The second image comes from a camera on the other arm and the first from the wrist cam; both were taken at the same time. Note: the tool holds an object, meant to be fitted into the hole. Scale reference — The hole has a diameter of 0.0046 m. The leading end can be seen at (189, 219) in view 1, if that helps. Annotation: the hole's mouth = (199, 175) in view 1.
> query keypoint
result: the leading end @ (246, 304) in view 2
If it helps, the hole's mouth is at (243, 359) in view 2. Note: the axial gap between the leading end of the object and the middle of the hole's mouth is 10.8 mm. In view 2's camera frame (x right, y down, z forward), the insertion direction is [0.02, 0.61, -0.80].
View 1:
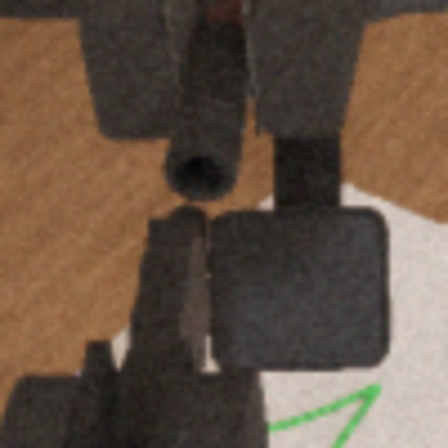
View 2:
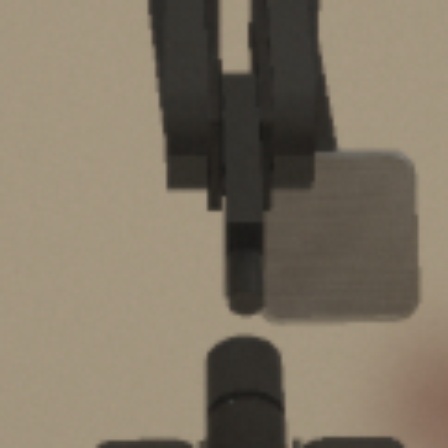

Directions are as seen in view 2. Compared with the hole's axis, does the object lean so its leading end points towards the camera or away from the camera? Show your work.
Leading end at (246, 304)
30 mm back along its center line: (239, 119)
If it were straight, that would be at (239, 130)
The difference has a component of 11.6 px towards the camera
At about 6.57 px/mm, that's 11.6 / 6.57 = 1.8 mm
Its back end leans asin(1.8 / 30) = 3° that way, so its leading end points away from the camera
So: away
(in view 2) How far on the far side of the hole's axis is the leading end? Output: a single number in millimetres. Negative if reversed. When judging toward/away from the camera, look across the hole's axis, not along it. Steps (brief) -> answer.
Leading end at (246, 304), hole at (243, 359)
Gap along the axis ≈ 10.8 mm
Pushed straight in, it lands at (249, 381)
Its miss has a component of 22.8 px away from the camera
Scale that way ≈ 7.09 px/mm
Offset = 22.8 / 7.09 = 3.2 mm
So: 3.2
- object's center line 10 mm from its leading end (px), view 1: (176, 297)
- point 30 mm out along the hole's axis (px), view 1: (160, 394)
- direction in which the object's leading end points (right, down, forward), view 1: [-0.01, -0.70, 0.72]
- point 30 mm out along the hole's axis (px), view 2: (236, 165)
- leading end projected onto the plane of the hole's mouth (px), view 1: (202, 149)
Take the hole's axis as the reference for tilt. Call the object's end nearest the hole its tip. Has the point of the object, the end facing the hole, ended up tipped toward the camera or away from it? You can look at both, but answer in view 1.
Toward the camera
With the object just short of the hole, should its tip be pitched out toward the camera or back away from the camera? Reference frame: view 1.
Back away from the camera
